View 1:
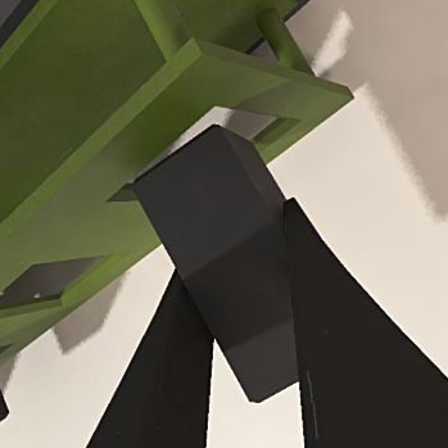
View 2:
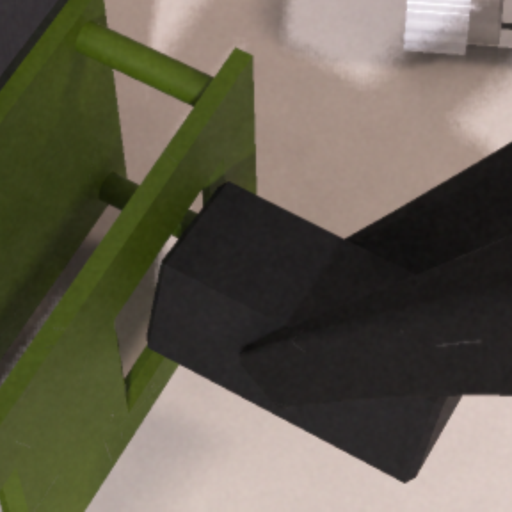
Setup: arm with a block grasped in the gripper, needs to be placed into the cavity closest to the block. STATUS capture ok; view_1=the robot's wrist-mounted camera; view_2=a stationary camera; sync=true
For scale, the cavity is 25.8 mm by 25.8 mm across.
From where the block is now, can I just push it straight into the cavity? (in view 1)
Not yet. Tilt the block's back end 2.5° to the left and 2.5° nearer to the camera, pivoting on its tip. Turn it 14.9° anticlockwise, as seen from its back end. Move the block 6 mm further from the camera. Then slide it straight in.
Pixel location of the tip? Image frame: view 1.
(192,158)
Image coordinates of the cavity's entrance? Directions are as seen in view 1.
(207,159)
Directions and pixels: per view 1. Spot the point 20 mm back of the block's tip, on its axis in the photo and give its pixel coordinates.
(247,253)
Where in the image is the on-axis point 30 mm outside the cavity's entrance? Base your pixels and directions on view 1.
(281,298)
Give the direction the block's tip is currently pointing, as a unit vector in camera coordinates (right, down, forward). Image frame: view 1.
[-0.49, -0.85, 0.19]
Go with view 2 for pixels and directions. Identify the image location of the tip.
(182,261)
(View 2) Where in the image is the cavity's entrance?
(175,287)
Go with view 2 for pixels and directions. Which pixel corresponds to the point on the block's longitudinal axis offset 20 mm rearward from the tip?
(306,325)
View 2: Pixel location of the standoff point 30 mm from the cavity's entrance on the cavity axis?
(359,380)
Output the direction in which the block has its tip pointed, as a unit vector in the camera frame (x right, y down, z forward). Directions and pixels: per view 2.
[-0.87, -0.42, 0.25]
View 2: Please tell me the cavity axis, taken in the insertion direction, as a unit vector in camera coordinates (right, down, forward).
[-0.86, -0.40, 0.30]
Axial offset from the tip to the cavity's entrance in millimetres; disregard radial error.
1 mm
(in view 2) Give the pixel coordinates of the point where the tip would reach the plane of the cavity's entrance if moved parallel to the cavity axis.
(177,258)
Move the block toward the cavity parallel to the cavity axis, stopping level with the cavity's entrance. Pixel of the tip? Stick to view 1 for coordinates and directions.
(190,154)
